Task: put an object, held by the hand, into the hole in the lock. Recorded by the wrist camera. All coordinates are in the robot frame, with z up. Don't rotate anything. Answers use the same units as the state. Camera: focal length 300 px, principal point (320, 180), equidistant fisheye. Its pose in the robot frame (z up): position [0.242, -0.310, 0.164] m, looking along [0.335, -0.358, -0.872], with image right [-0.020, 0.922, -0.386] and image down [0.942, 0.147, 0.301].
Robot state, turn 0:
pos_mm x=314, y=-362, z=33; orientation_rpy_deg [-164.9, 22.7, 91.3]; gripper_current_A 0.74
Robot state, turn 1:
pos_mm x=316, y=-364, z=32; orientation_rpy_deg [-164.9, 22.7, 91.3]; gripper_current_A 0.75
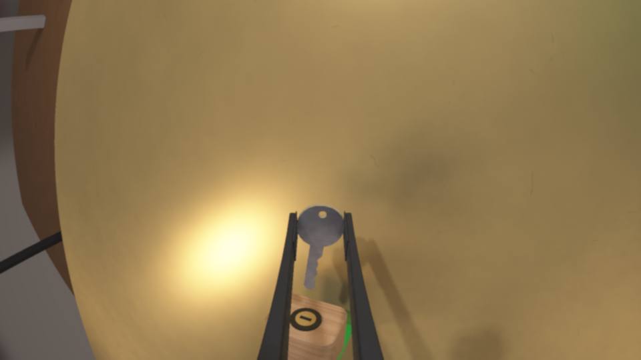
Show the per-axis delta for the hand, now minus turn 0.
x=2, y=-2, z=-1
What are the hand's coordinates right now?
x=316, y=-364, z=32
